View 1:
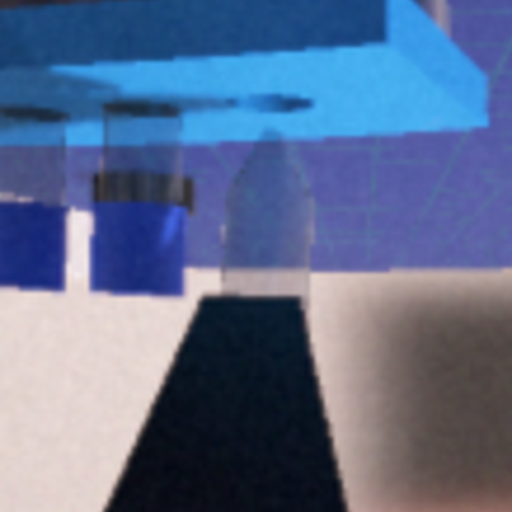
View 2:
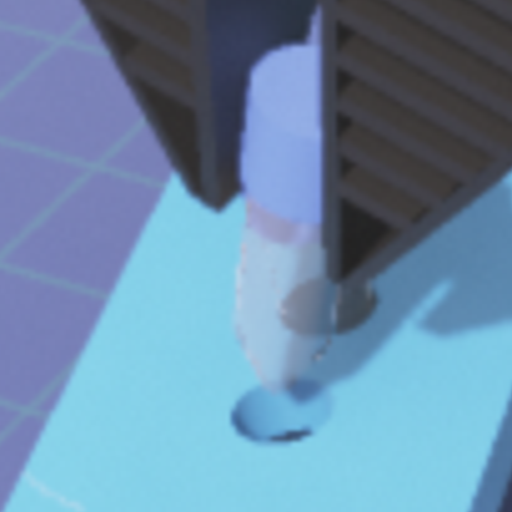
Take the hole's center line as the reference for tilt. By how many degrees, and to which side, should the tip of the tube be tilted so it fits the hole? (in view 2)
14° to the right
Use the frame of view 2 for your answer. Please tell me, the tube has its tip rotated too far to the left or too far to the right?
Too far to the left.
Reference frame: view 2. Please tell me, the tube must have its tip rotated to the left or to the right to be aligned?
To the right.
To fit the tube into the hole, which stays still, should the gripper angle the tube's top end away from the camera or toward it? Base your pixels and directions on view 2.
Angle the top end 14 degrees away from the camera.
